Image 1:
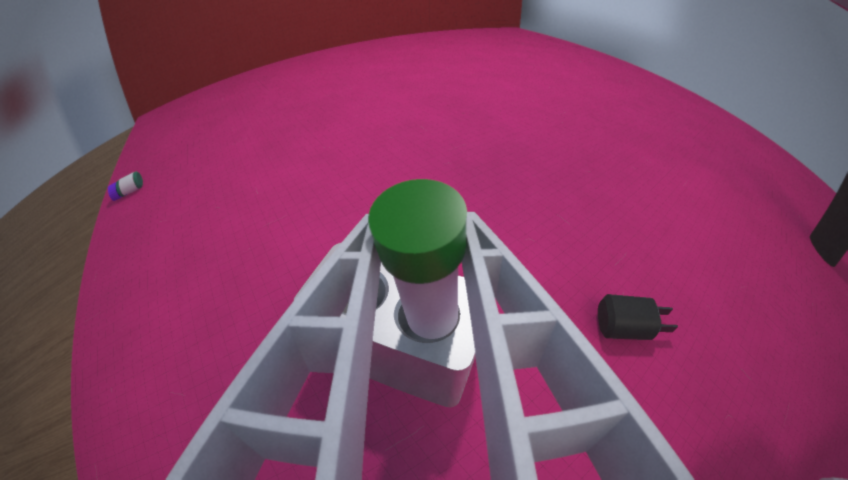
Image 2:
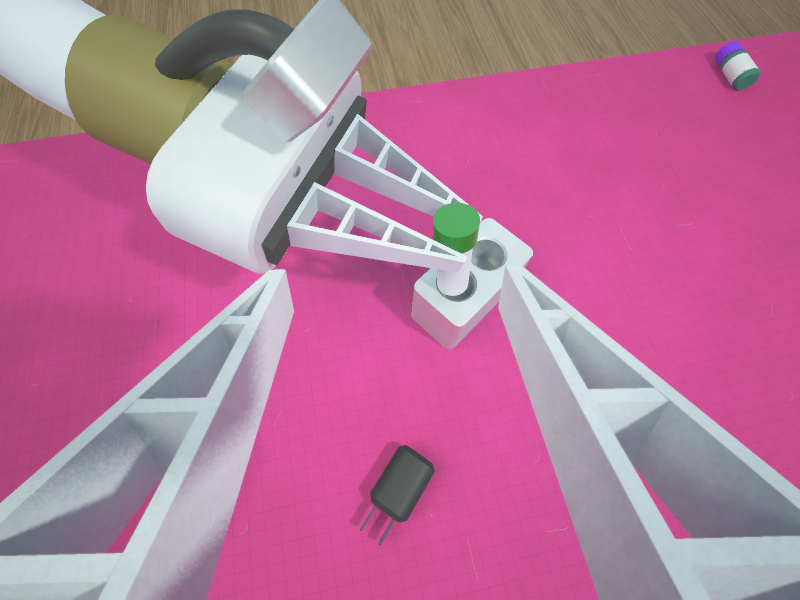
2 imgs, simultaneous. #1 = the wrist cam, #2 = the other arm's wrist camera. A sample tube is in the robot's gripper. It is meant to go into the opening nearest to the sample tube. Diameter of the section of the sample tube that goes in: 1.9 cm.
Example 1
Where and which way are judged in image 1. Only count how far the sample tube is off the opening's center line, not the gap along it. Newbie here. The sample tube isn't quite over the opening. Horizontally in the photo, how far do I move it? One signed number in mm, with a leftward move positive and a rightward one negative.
+2.0 mm

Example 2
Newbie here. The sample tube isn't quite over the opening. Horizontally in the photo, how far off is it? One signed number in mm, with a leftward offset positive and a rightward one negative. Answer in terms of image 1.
-2.0 mm

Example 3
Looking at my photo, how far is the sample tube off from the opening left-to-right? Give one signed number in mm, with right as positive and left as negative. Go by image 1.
+2.0 mm

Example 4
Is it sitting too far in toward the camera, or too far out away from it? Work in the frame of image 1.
Too far in toward the camera

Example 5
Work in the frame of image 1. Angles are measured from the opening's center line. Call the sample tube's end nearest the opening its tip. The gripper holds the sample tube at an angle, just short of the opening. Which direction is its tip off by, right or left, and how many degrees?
Right, 4 degrees

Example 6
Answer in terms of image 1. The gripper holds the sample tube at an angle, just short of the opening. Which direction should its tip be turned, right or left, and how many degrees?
Left, 4 degrees

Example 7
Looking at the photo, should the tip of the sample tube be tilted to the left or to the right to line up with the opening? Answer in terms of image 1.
To the left.

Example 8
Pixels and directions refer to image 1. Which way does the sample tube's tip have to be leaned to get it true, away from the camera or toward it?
Toward
